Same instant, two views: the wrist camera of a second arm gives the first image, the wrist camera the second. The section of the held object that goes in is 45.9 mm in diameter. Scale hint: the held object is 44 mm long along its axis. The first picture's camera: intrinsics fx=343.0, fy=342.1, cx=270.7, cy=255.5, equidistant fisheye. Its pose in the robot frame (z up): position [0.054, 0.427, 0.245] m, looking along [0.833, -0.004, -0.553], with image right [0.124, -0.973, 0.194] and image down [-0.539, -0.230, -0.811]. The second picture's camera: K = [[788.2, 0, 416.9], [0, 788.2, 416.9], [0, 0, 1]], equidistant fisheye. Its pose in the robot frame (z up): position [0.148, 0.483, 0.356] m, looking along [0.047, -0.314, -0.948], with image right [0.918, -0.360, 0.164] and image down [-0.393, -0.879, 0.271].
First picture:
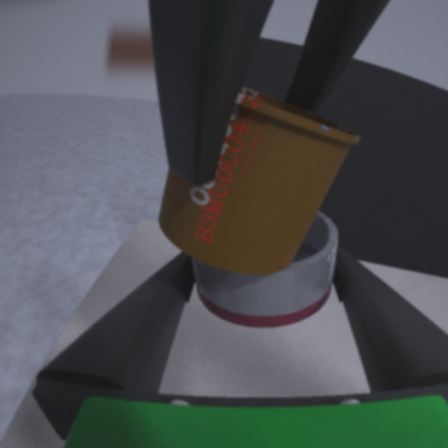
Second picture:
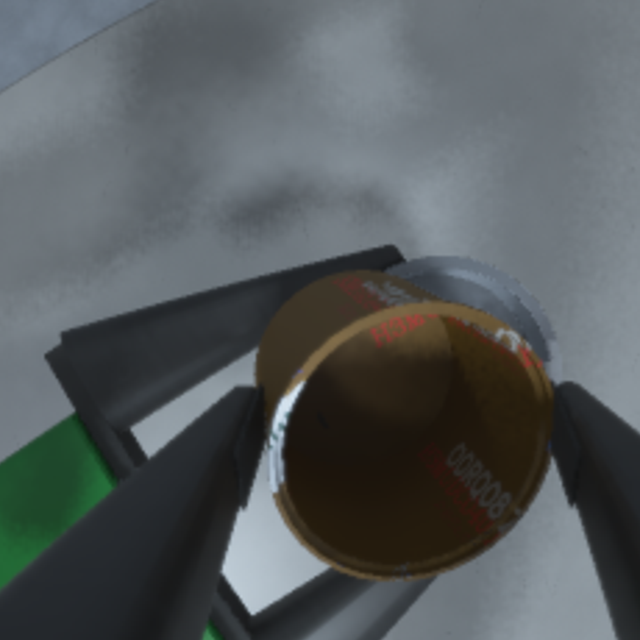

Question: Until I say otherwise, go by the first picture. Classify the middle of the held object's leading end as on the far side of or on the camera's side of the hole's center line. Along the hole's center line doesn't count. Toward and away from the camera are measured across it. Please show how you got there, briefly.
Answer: Leading end at (227, 231), hole at (263, 228)
Gap along the axis ≈ 8.2 mm
Pushed straight in, it lands at (229, 253)
Its miss has a component of 22.8 px towards the camera
Scale that way ≈ 1.4 px/mm
Offset = 22.8 / 1.4 = 16.3 mm
Answer: Camera's side

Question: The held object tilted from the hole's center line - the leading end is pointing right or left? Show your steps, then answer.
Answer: Leading end at (227, 231)
30 mm back along its center line: (258, 145)
If it were straight, that would be at (222, 141)
The difference has a component of 36.0 px right
At about 3.44 px/mm, that's 36.0 / 3.44 = 10.5 mm
Its rear end leans asin(10.5 / 30) = 20° that way, so its leading end points left
Answer: Left

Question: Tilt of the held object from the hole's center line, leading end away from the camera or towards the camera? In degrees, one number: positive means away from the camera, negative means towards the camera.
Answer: -2
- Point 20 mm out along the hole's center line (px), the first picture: (263, 179)
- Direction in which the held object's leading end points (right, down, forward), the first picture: [-0.35, 0.82, 0.46]
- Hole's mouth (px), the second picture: (445, 376)
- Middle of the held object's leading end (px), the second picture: (357, 372)
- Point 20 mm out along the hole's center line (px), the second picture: (457, 380)
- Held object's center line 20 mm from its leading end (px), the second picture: (382, 403)
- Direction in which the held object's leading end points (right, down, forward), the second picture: [-0.31, -0.36, 0.88]
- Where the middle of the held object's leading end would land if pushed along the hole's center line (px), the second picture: (356, 371)

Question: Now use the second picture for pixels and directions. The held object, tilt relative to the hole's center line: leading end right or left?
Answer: Left

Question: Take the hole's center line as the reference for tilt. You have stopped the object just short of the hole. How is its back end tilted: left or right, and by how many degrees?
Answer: Right, 13°

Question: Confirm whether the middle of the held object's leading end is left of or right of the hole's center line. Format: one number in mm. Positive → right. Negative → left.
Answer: -20.5
